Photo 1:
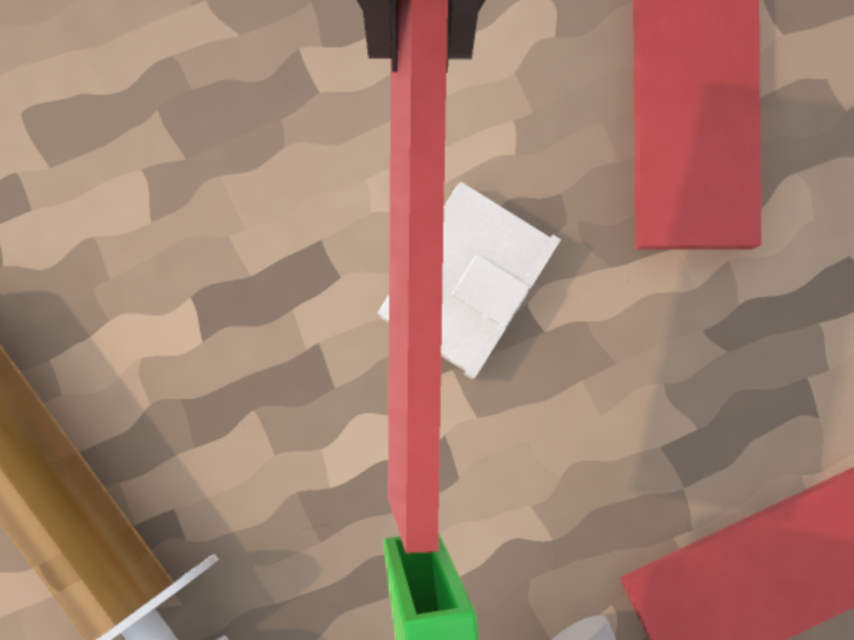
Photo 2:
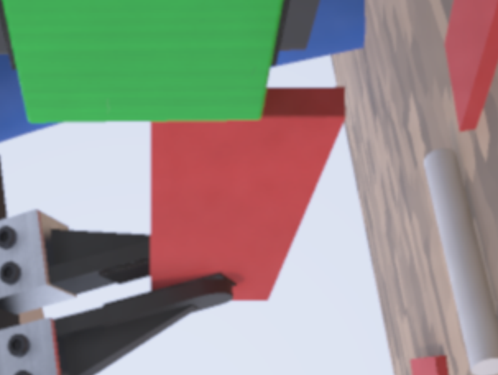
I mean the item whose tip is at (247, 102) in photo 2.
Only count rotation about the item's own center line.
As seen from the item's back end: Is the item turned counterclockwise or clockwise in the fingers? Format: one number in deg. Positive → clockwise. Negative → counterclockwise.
-7.4
